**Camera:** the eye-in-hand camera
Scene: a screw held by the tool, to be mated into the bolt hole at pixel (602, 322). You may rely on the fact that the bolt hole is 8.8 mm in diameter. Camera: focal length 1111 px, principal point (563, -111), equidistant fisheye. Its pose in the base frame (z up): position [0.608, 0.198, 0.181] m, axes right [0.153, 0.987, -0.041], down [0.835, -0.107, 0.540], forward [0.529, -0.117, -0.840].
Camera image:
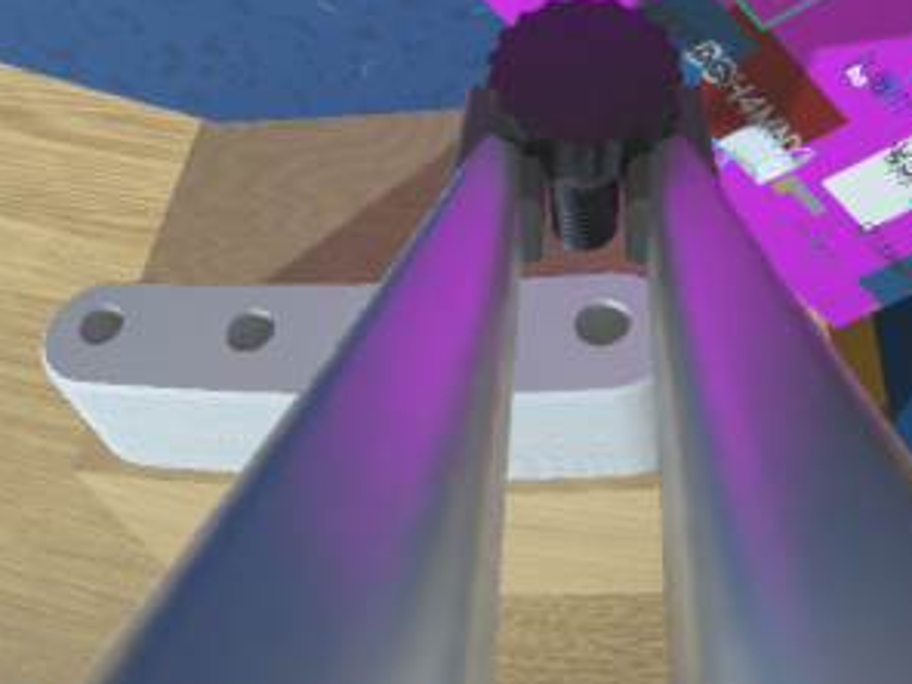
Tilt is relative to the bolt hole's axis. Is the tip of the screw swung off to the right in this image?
No.
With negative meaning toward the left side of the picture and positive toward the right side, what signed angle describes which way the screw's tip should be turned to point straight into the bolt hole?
+6°
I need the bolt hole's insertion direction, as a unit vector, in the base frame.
[1.00, 0.00, 0.00]
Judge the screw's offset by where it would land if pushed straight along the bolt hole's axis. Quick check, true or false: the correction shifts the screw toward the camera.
False
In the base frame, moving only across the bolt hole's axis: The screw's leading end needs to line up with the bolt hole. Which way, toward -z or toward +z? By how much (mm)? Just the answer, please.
-z, 15.7 mm
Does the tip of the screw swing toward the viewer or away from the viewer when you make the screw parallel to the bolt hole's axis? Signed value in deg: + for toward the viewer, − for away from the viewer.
10
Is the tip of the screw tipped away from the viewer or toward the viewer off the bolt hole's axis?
away
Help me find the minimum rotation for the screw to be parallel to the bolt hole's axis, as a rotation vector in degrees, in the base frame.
[0, -9, 8]
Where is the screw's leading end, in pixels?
(584, 225)
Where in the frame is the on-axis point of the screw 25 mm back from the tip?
(584, 95)
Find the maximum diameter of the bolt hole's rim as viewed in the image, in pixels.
57 px
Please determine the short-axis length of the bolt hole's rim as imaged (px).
45 px
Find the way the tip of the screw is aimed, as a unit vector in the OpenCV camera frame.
[0.01, 0.75, 0.66]
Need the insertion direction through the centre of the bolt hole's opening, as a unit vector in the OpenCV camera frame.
[0.15, 0.83, 0.53]
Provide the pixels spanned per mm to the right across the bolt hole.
6.5
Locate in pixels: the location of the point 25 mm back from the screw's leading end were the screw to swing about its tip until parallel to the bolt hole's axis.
(550, 69)
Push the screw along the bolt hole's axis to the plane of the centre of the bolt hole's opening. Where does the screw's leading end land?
(625, 407)
